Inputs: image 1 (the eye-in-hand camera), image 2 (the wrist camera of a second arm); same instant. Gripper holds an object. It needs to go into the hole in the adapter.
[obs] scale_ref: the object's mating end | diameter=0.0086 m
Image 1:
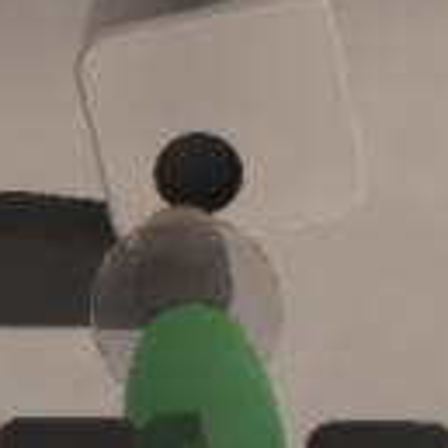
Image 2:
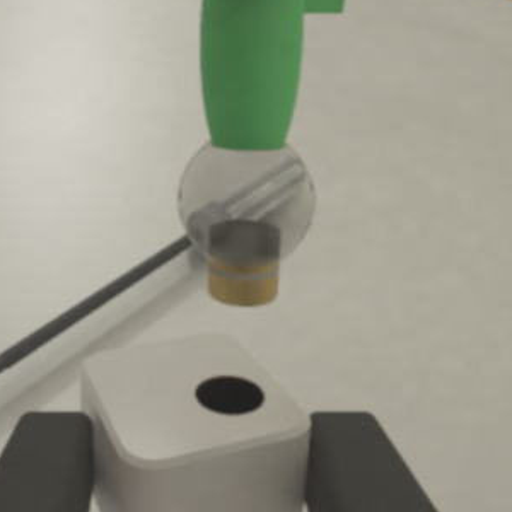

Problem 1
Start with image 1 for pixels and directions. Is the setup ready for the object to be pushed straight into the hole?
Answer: Not yet. Tilt the object's tail end 3° left, pivoting on its tip. Shift the object 2 mm right and 1 mm toward the camera. Then slide it straight in.
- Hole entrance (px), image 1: (198, 174)
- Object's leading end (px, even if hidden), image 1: (179, 247)
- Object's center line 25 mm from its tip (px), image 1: (197, 393)
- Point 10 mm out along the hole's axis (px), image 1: (199, 215)
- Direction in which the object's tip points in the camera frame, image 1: [-0.04, -0.23, 0.97]
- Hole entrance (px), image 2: (229, 394)
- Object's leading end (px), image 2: (242, 293)
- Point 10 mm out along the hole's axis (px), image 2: (232, 325)
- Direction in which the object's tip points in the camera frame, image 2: [-0.01, 0.97, 0.22]
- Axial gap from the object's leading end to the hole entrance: 15 mm
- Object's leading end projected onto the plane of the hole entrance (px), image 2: (237, 402)
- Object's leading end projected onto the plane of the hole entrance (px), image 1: (179, 180)
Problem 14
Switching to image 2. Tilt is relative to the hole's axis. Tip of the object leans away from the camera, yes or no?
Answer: No
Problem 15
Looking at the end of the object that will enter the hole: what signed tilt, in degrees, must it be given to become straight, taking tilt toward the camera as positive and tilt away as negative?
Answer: -3°
